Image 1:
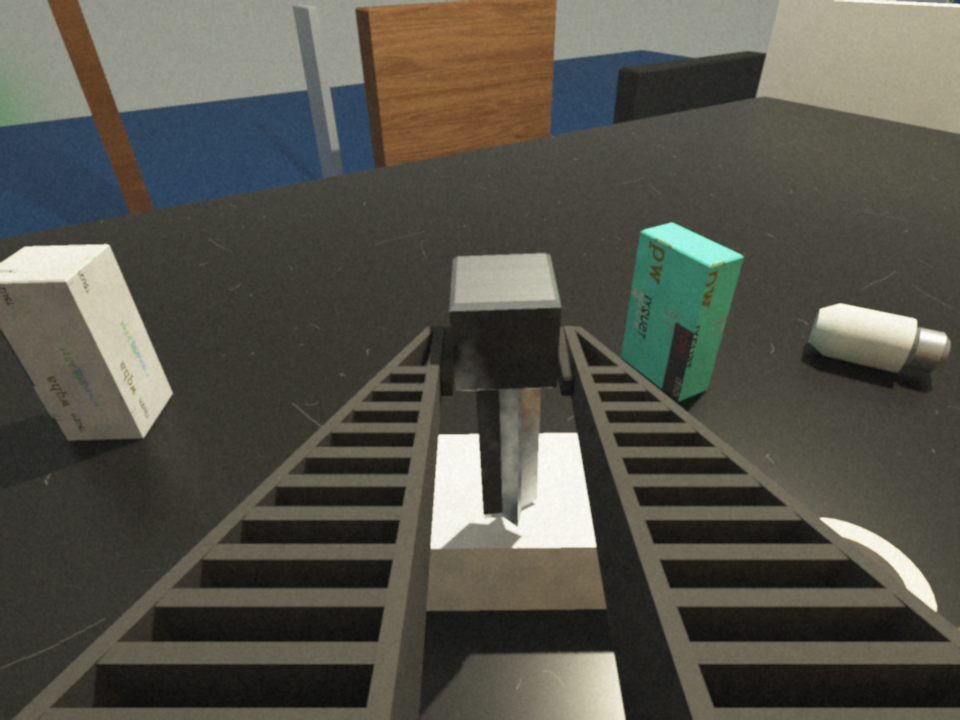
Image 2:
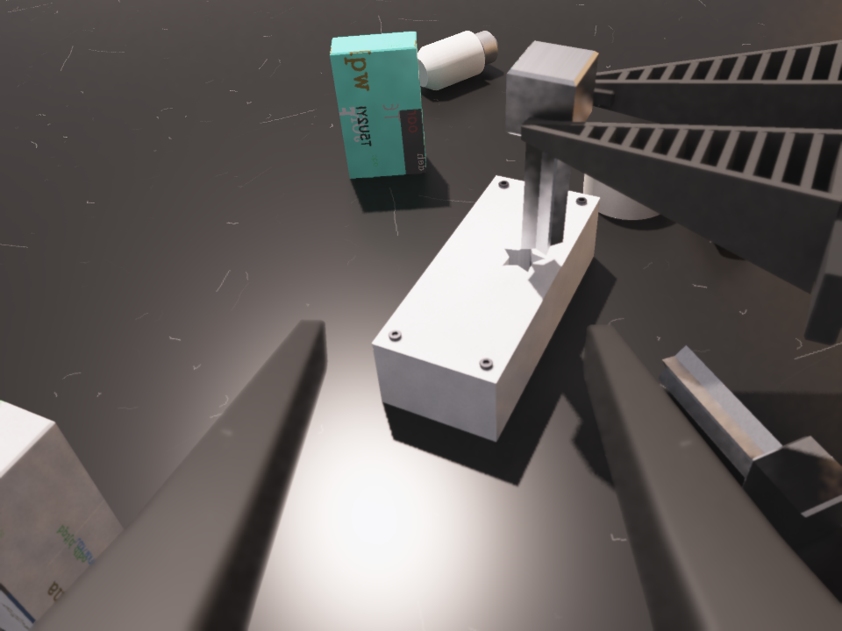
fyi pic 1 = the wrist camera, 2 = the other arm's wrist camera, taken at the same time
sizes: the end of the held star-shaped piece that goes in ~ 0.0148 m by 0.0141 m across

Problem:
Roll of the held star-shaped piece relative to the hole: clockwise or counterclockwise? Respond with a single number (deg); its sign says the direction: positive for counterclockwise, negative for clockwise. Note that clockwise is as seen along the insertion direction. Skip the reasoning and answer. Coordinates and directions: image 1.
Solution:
0

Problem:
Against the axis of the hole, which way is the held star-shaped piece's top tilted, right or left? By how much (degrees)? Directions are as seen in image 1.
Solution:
1 degree left

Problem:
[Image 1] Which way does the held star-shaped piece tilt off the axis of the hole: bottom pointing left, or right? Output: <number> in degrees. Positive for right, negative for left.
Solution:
1

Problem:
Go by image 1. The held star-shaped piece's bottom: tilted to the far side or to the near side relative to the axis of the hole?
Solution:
far side

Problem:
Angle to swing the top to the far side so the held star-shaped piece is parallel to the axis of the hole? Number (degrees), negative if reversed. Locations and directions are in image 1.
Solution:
2

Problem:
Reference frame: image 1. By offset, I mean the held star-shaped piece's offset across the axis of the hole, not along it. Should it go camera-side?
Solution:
No.

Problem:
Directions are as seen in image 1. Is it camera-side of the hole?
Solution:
Yes.

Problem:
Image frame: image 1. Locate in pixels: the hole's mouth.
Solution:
(507, 504)

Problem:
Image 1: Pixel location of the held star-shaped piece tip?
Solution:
(507, 500)

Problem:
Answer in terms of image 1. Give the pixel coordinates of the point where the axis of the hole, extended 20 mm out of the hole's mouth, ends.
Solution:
(507, 452)

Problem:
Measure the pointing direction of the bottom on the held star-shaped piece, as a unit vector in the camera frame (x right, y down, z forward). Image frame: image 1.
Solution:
[0.04, 0.79, 0.61]

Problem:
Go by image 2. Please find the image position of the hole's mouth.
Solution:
(521, 257)

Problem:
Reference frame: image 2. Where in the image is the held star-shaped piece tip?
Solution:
(540, 241)

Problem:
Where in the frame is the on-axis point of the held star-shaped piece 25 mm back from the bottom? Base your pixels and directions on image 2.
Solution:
(544, 180)

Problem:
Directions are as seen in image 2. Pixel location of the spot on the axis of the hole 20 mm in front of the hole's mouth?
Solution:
(523, 211)

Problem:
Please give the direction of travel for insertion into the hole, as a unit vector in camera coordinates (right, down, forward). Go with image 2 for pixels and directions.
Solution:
[0.07, 0.72, 0.69]

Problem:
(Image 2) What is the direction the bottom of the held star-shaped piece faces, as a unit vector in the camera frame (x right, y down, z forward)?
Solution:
[0.05, 0.70, 0.71]

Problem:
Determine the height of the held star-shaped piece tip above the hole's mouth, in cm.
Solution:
0.9

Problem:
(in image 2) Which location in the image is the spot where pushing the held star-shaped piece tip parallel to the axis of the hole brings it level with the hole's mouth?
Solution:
(539, 262)

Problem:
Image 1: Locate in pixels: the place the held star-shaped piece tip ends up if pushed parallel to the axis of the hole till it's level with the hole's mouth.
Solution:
(506, 523)

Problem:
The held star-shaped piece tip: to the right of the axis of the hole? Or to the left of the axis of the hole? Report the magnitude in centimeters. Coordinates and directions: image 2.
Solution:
0.6 cm right

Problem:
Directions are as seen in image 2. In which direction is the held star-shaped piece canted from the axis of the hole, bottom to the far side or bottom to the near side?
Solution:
far side

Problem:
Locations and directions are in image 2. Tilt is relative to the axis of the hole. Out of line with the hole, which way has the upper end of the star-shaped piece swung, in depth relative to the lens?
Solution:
Toward the lens
